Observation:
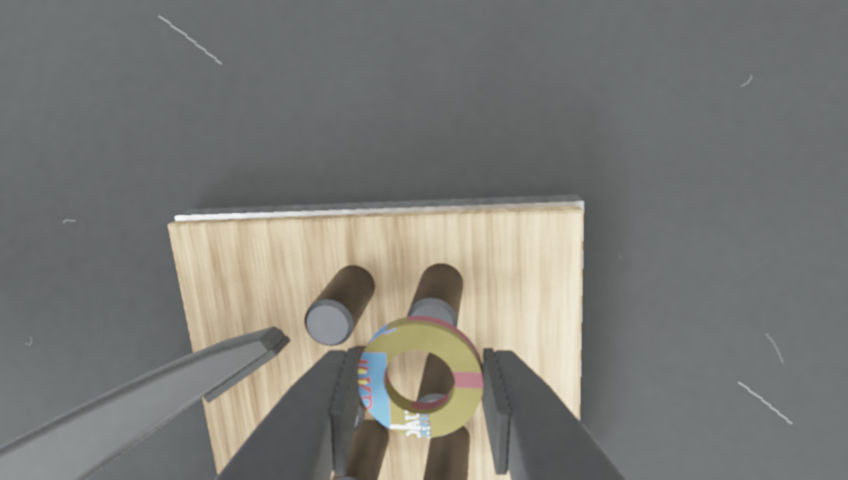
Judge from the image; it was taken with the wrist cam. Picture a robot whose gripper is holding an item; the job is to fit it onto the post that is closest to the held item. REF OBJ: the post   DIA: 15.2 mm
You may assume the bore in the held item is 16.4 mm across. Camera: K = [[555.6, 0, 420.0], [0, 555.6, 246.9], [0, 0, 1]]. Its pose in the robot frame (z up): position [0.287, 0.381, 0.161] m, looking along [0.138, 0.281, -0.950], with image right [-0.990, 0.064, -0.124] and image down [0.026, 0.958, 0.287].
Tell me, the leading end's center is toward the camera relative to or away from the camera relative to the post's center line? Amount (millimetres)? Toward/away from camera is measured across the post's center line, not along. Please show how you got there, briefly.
Leading end at (421, 371), post at (431, 324)
Gap along the axis ≈ 31.2 mm
Pushed straight on, it lands at (435, 317)
Its miss has a component of 8.0 px toward the camera
Scale that way ≈ 3.17 px/mm
Offset = 8.0 / 3.17 = 2.5 mm
Final answer: toward, 2.5 mm

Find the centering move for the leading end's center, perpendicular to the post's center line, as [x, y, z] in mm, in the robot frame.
[1.3, 2.2, 0.0]

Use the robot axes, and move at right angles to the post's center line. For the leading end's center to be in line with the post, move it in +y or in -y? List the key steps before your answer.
Move right ≈ -0.6 mm, along [-0.96, 0.28, 0.00]
Move away from the camera ≈ 2.5 mm, along [0.28, 0.96, 0.00]
y: -0.6 × 0.28 + 2.5 × 0.96 = 2.2 mm
Final answer: +y

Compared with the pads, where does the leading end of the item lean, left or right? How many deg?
right, 8°

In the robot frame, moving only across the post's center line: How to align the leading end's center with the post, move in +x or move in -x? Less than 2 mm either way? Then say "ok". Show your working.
Move right ≈ -0.6 mm, along [-0.96, 0.28, 0.00]
Move away from the camera ≈ 2.5 mm, along [0.28, 0.96, 0.00]
x: -0.6 × -0.96 + 2.5 × 0.28 = 1.3 mm
Final answer: ok

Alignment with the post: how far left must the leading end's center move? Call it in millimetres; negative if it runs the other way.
0.6

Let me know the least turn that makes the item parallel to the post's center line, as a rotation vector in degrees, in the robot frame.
[0, 0, 0]

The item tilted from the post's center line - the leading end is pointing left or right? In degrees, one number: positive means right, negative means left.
0

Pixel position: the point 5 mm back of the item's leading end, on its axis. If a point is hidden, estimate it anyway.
(419, 382)

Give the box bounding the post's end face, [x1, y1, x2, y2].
[409, 304, 452, 343]

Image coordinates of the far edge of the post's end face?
(426, 343)

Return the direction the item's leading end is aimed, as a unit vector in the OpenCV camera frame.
[0.13, -0.29, 0.95]

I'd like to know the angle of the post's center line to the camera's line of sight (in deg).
25°

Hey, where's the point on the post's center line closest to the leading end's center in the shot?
(417, 380)

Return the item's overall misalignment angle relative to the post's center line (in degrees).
0°
